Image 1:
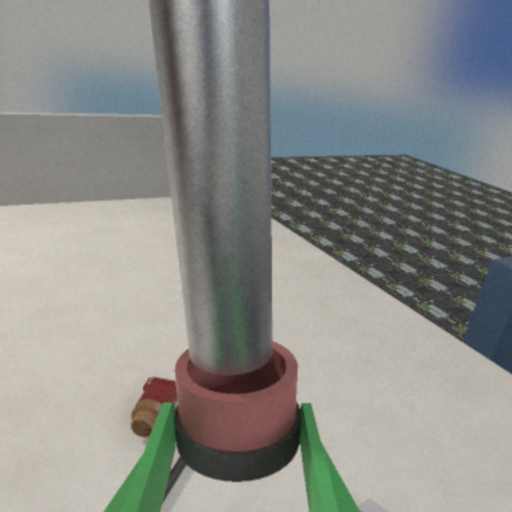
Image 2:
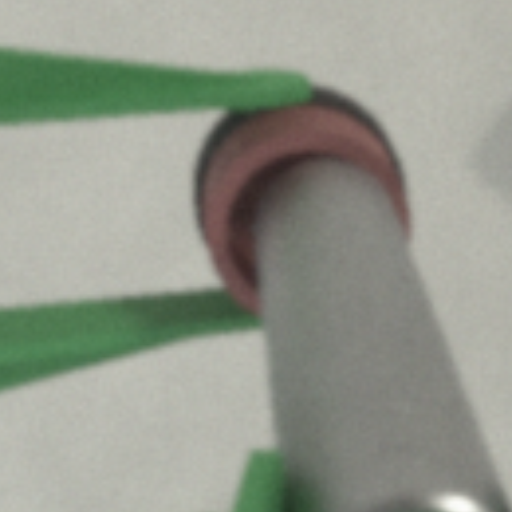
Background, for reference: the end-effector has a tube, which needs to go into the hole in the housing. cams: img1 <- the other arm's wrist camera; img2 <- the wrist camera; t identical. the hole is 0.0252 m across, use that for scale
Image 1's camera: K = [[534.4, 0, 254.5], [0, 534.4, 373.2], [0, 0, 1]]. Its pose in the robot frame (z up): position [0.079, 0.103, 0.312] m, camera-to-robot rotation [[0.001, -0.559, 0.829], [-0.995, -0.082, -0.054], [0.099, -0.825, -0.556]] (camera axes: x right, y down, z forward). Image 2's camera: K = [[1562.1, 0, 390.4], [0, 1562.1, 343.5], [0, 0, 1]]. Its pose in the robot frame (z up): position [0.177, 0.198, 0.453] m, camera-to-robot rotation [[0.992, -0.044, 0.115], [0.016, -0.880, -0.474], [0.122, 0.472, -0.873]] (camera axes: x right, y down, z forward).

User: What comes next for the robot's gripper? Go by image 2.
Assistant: Shift the tube 2.5 mm left. Then slide it straight in.
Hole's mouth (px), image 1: (236, 365)
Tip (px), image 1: (231, 351)
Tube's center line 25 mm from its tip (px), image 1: (225, 258)
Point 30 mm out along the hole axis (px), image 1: (234, 251)
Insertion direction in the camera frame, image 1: [0.00, 0.84, 0.55]
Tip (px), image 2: (325, 227)
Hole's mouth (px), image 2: (309, 231)
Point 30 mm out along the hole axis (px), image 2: (329, 303)
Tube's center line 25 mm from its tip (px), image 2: (338, 282)
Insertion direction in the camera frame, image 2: [-0.13, -0.38, 0.91]
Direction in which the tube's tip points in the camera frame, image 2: [-0.11, -0.36, 0.93]
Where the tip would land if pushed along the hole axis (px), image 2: (324, 222)
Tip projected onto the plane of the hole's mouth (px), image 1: (231, 360)
